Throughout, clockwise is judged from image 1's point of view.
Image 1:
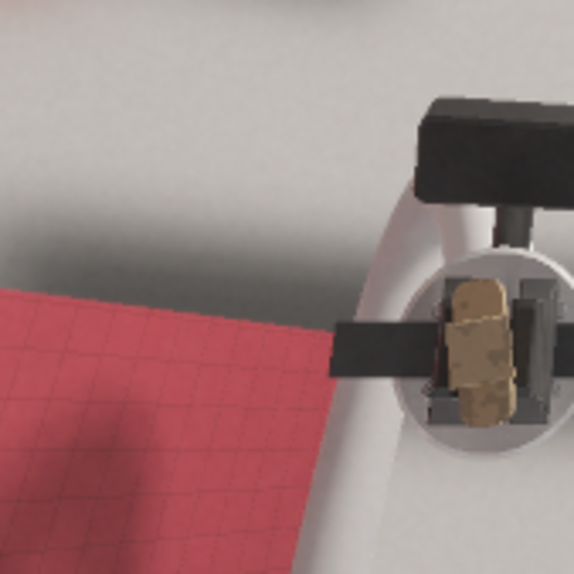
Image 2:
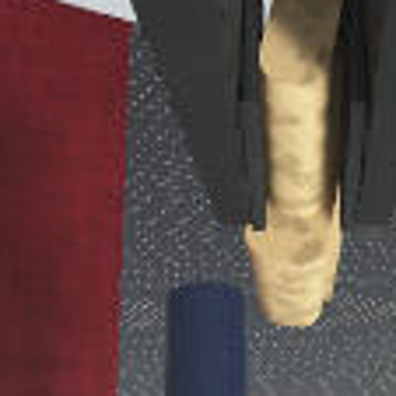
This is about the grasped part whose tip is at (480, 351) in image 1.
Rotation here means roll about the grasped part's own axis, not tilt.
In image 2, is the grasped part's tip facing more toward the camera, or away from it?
Away
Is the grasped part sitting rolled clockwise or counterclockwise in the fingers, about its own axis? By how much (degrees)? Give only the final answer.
11° counterclockwise
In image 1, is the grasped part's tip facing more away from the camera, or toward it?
Toward
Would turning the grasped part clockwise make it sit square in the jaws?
Yes
